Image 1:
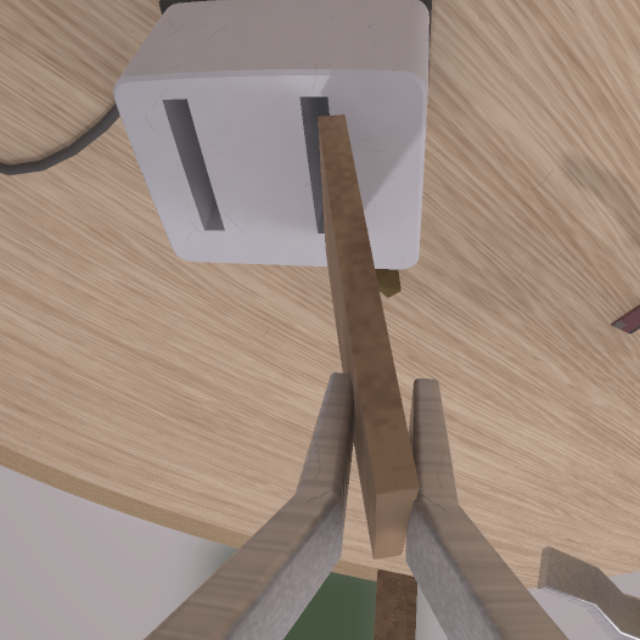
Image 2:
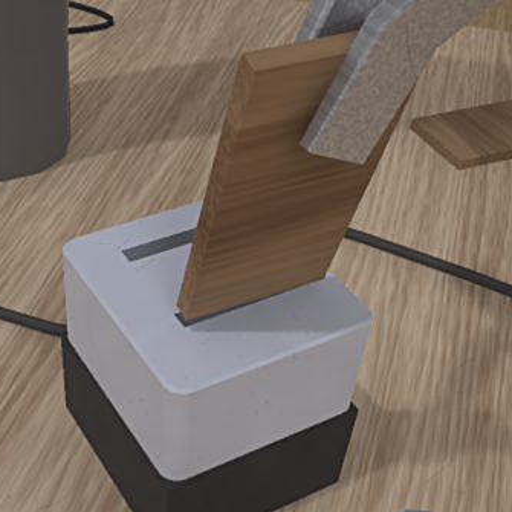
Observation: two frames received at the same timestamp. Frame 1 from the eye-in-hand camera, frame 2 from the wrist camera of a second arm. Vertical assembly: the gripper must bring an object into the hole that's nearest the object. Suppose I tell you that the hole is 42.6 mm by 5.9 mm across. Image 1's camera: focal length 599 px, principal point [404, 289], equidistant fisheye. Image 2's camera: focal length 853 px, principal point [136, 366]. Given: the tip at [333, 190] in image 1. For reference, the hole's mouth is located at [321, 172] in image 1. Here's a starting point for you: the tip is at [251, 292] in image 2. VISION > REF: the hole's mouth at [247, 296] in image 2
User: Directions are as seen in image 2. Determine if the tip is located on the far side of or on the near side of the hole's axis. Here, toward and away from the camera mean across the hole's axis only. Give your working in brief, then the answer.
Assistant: Image 2: tip at [251, 292], hole at [247, 296]
Image 1: tip at [333, 190], hole at [321, 172]
Let g be the gap along the axis, d the offset away from image 2's camera, and s the offset to the right in image 2
s ≈ 1.0 mm
In image 2 it looks 1.4 mm out along the axis: 0.77 g + 0.64 d = 1.4
In image 1 it looks 3.5 mm across the axis (right is positive): -0.91 d + 0.42 s = 3.5
Solving: g = 4.6 mm, d = -3.4 mm
=> near side
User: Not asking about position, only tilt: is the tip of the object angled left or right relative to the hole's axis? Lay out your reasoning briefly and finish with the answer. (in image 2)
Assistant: Tip at [251, 292]
50 mm back along its center line: [305, 147]
If it were straight, that would be at [275, 119]
The difference has a component of 32.8 px right
At about 4.61 px/mm, that's 32.8 / 4.61 = 7.1 mm
Its back end leans asin(7.1 / 50) = 8° that way, so its tip points left
=> left
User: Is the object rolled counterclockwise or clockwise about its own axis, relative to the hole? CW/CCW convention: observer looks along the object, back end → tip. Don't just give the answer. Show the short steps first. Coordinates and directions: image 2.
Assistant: Across its tip, its midline runs from [180, 313] to [318, 272]
Matched to the hole, that would run from [182, 315] to [316, 270]
So it's rolled about 2° clockwise
=> clockwise
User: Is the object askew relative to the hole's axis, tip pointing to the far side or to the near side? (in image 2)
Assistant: far side
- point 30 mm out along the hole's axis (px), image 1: [302, 275]
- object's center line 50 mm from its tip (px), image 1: [366, 388]
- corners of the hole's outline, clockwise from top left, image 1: [299, 96], [328, 96], [340, 234], [317, 233]
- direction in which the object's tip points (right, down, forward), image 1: [-0.18, -0.79, 0.58]
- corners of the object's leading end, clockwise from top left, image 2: [176, 305], [313, 265], [323, 279], [185, 321]
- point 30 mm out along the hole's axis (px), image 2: [259, 203]
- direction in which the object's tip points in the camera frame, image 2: [-0.12, 0.55, 0.82]
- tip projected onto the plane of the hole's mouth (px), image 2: [249, 305]
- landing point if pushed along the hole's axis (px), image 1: [336, 176]
